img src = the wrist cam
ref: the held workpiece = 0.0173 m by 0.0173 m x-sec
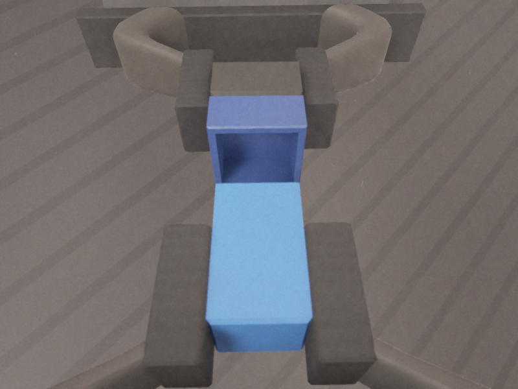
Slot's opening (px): (257, 161)
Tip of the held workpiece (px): (257, 204)
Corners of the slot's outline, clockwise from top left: (215, 133), (298, 132), (293, 184), (221, 185)
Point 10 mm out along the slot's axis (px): (257, 193)
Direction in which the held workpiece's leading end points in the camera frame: [-0.02, -0.79, 0.61]
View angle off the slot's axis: 48 degrees
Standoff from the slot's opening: 13 mm
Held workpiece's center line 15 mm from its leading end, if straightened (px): (258, 265)
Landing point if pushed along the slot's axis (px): (257, 161)
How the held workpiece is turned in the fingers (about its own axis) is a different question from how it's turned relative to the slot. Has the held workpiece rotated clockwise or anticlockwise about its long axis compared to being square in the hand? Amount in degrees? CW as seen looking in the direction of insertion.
0 degrees
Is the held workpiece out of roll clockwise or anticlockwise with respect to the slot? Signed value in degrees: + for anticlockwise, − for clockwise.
0
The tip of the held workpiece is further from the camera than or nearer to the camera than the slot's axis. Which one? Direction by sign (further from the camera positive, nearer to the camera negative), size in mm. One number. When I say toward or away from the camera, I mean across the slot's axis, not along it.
0
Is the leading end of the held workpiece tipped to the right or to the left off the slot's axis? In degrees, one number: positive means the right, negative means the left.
0
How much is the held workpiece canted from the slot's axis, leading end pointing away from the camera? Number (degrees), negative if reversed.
0
